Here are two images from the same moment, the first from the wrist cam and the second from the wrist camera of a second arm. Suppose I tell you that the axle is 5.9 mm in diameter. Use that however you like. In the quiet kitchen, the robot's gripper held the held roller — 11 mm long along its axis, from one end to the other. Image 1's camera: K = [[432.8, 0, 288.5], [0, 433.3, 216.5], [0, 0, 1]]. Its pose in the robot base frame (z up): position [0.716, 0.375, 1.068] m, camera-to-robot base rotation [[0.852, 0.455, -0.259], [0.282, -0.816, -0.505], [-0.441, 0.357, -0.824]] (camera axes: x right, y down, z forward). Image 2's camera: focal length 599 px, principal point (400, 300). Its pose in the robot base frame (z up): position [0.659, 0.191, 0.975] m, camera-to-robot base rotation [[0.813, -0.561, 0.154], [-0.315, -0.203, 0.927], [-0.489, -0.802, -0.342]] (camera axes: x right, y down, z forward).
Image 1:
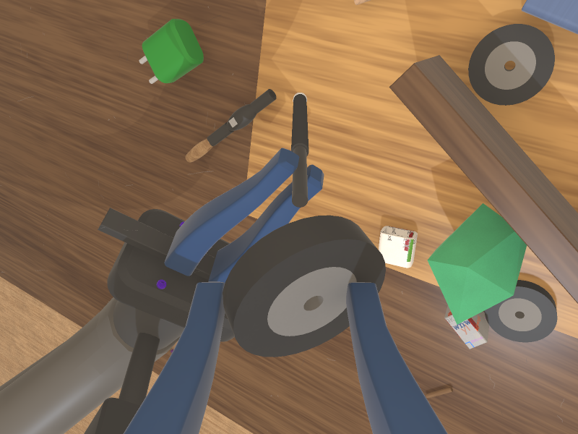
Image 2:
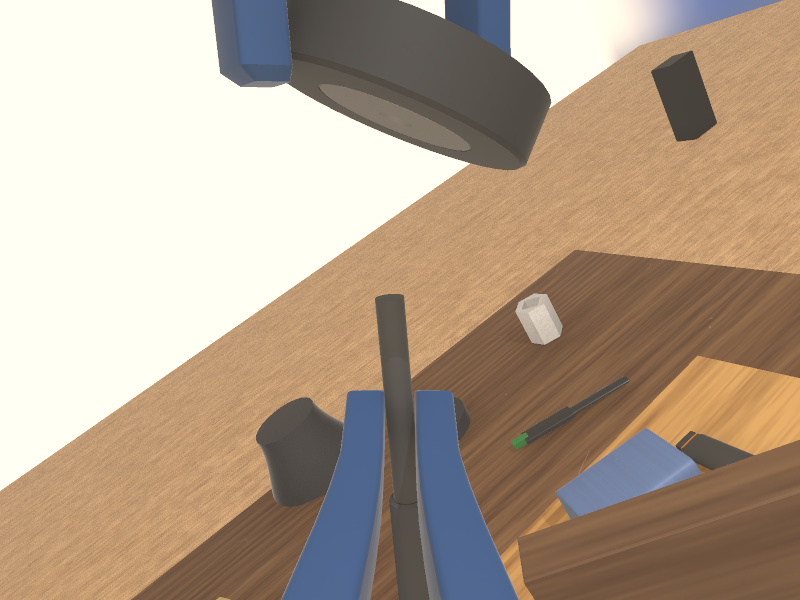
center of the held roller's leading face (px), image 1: (297, 276)
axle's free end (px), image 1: (299, 200)
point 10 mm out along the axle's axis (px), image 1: (299, 214)
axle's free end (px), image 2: (389, 297)
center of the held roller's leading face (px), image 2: (395, 119)
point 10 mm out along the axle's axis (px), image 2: (385, 247)
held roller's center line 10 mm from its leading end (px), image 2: (416, 64)
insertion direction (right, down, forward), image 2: [0.08, 0.97, 0.24]
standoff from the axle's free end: 33 mm
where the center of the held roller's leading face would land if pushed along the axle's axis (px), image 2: (410, 304)
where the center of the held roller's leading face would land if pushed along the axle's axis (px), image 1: (298, 218)

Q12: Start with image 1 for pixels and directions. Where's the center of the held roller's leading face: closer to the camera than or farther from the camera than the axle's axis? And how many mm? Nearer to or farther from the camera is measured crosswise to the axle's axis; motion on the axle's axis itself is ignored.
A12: 8 mm farther

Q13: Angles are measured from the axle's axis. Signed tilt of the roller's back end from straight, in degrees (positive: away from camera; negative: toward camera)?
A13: +11°

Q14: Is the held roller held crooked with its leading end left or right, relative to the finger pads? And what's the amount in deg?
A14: 23° left

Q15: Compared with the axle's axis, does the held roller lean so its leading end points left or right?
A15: left

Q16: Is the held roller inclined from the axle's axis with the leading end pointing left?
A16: yes
